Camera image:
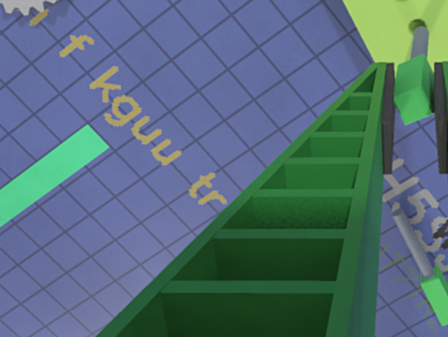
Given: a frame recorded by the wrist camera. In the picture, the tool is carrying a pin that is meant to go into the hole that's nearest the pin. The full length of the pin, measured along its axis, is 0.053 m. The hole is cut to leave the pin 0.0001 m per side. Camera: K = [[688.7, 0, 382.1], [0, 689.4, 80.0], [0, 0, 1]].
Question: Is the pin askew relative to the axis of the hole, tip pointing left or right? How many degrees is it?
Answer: 1.5° right
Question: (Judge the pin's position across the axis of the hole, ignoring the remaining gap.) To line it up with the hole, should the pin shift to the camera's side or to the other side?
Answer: the camera's side
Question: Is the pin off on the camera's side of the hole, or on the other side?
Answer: the other side
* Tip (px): (421, 33)
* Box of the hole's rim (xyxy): [409, 19, 425, 35]
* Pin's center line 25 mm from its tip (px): (418, 63)
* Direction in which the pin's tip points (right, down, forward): [0.09, -0.38, 0.92]
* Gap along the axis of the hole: 0.0002 m
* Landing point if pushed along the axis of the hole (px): (421, 33)
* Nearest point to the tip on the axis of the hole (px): (417, 27)
